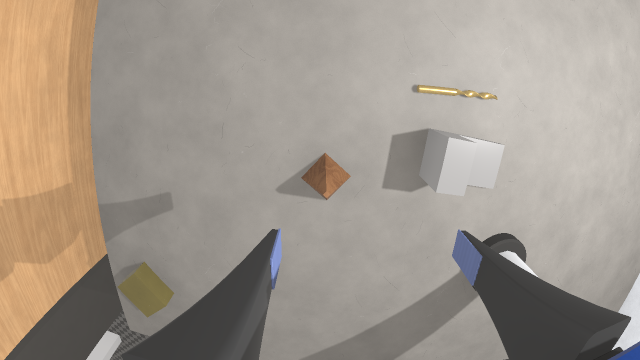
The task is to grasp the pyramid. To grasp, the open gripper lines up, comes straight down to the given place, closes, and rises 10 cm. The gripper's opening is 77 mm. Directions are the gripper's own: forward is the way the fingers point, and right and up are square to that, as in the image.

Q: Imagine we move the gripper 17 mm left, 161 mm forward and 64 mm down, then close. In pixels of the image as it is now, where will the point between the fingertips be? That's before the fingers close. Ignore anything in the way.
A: [324, 217]

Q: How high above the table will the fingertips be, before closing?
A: 35 mm

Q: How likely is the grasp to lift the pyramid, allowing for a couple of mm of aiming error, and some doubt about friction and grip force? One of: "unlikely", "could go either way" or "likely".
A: unlikely

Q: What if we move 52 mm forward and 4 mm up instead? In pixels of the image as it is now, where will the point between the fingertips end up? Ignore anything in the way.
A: [359, 192]

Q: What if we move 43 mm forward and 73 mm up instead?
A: [368, 70]

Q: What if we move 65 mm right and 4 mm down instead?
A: [500, 247]

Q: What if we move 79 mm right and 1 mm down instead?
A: [521, 241]
